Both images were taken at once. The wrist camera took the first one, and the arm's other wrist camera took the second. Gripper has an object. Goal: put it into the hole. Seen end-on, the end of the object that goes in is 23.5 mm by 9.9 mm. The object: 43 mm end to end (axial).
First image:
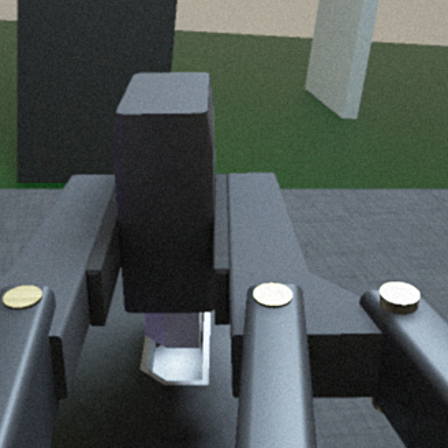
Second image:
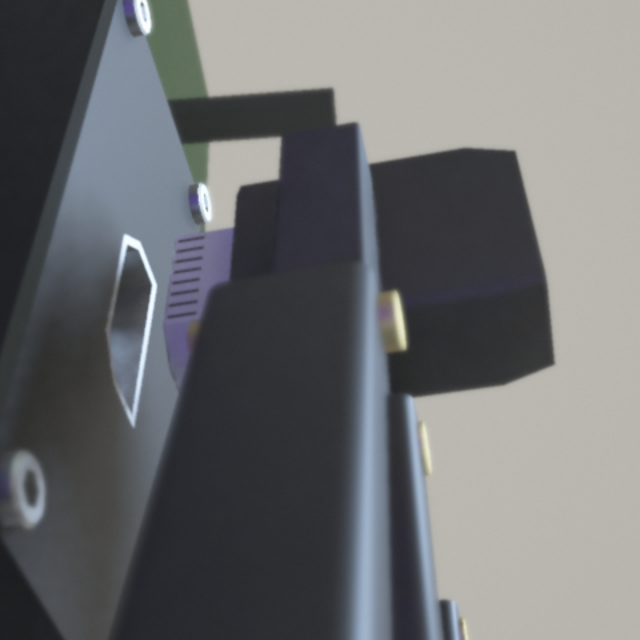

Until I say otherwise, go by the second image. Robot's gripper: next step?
It's lined up and straight, so slide it straight in.
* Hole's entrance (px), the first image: x=177, y=339
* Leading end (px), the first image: x=176, y=310
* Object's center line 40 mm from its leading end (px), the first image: x=167, y=110
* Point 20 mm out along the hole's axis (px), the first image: x=173, y=248
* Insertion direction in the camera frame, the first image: [0.02, 0.94, 0.35]
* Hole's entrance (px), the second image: x=130, y=317
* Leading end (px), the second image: x=180, y=308
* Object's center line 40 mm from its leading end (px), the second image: x=504, y=258
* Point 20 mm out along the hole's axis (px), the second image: x=287, y=293
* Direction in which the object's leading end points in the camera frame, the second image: [-0.98, 0.15, 0.16]
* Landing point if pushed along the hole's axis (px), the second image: x=131, y=316
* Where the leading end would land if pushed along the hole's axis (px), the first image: x=177, y=338
